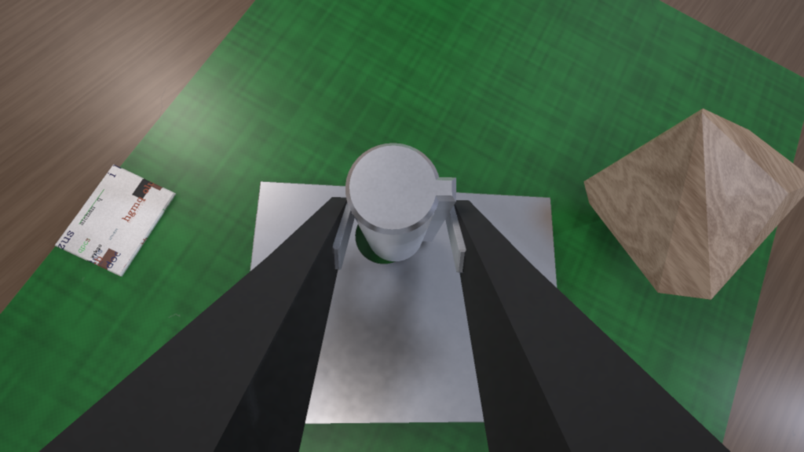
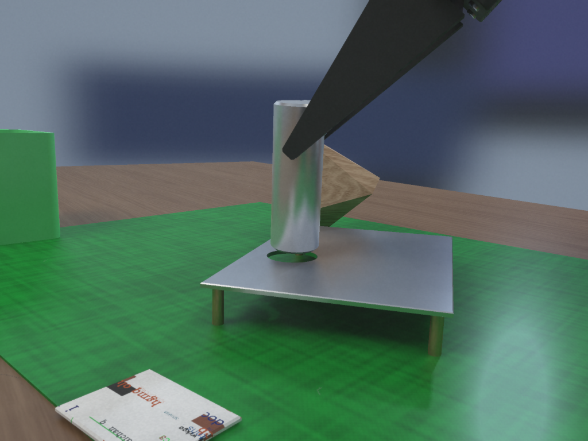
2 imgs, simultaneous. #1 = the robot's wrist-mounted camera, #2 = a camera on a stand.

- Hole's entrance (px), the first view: (383, 235)
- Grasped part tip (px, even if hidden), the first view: (395, 234)
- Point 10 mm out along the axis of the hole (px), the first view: (385, 231)
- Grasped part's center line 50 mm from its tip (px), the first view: (394, 207)
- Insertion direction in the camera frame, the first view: [-0.11, 0.23, 0.97]
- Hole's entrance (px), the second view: (292, 255)
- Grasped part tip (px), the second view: (294, 246)
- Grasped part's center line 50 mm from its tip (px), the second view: (298, 148)
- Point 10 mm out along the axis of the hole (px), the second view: (292, 236)
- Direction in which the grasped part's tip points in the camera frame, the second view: [-0.03, 0.96, 0.29]
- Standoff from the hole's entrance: 3.8 mm
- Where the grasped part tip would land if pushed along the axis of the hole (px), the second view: (294, 253)
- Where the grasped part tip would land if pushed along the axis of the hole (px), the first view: (394, 235)
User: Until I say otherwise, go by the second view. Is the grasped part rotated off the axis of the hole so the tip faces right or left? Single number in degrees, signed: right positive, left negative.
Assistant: -1
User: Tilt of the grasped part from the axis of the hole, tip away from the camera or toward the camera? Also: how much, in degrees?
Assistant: Away, 6°
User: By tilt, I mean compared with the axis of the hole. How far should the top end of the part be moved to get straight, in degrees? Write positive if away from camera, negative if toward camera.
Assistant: +6°
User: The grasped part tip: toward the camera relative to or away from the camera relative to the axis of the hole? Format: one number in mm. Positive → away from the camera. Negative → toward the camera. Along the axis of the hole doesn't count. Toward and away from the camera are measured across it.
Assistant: +4.8
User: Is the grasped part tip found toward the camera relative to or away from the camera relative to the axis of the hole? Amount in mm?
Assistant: Away, 4.8 mm
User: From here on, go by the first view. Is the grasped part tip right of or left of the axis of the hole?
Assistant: Right
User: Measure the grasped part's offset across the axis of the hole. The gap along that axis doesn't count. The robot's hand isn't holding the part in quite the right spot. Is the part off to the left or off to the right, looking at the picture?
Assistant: It's off to the right.
